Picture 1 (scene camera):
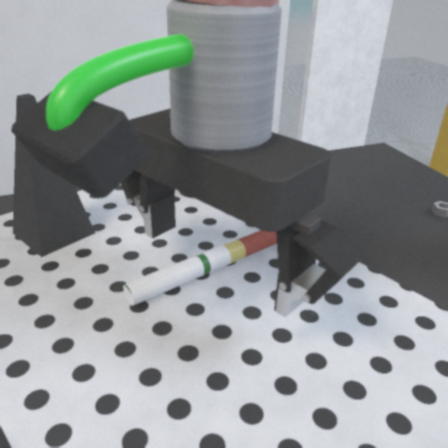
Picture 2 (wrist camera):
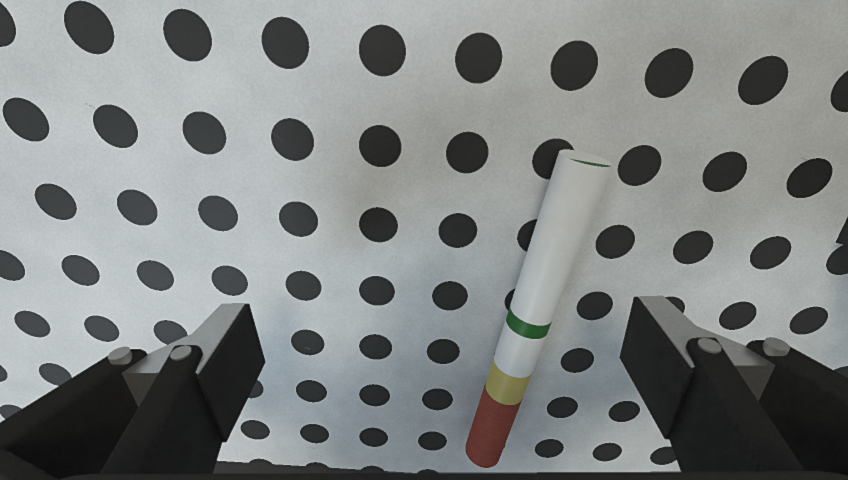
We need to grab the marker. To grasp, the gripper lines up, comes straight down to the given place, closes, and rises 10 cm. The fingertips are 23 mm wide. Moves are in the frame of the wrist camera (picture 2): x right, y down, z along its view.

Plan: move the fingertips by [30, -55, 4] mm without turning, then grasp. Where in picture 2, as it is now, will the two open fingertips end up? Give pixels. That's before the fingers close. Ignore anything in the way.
[358, 155] and [718, 145]

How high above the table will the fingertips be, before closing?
7 mm

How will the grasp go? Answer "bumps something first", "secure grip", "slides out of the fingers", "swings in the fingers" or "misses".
secure grip

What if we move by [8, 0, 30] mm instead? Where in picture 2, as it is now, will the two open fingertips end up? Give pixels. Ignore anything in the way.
[310, 315] and [608, 310]

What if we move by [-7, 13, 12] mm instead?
[250, 365] and [586, 361]

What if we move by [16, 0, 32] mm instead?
[335, 314] and [628, 309]

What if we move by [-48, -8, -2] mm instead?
[93, 308] and [463, 301]
